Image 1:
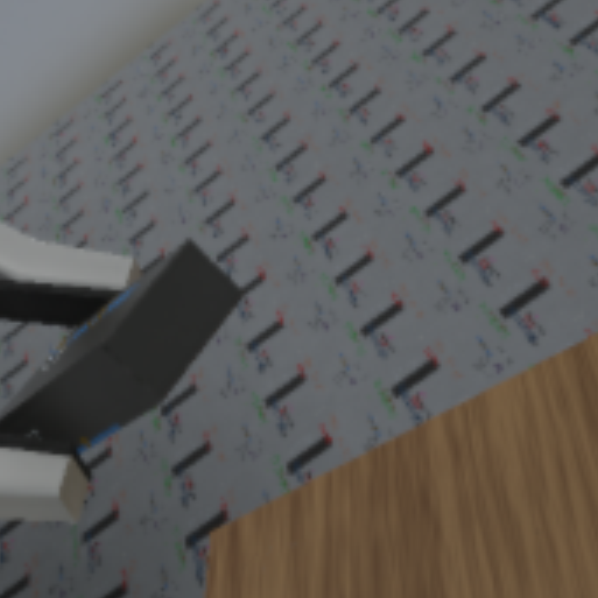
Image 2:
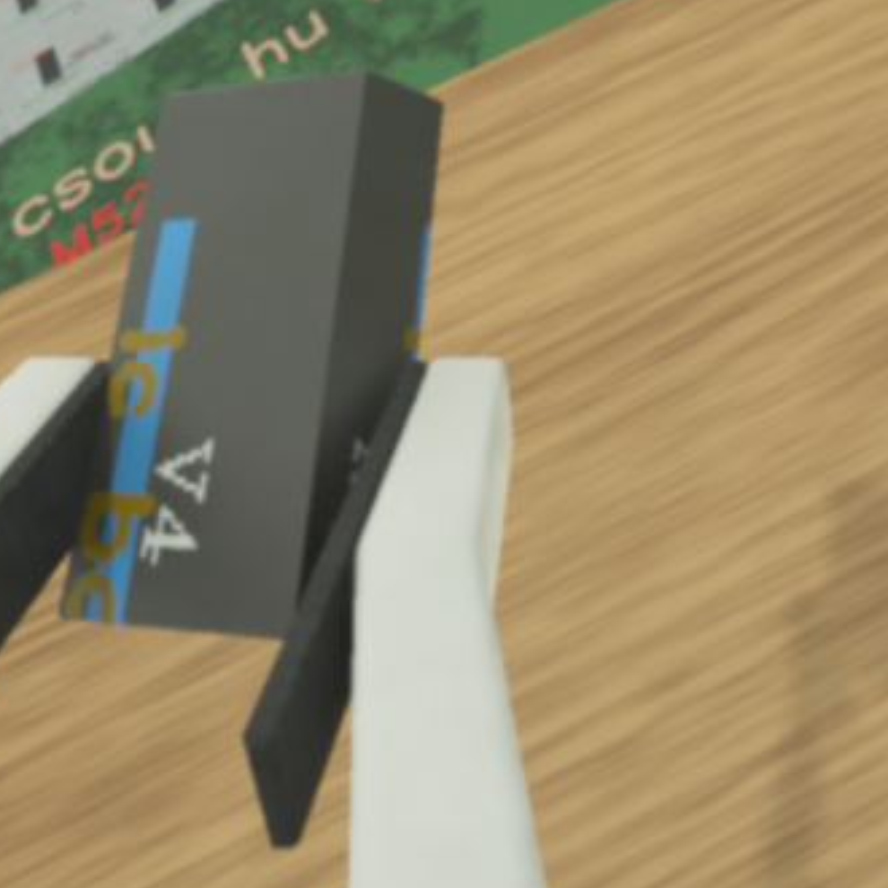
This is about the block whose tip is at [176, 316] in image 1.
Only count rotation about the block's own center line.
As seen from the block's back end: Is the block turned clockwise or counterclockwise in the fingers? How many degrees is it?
20° counterclockwise
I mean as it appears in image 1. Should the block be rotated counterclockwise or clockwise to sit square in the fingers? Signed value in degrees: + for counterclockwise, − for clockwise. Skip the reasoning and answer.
20
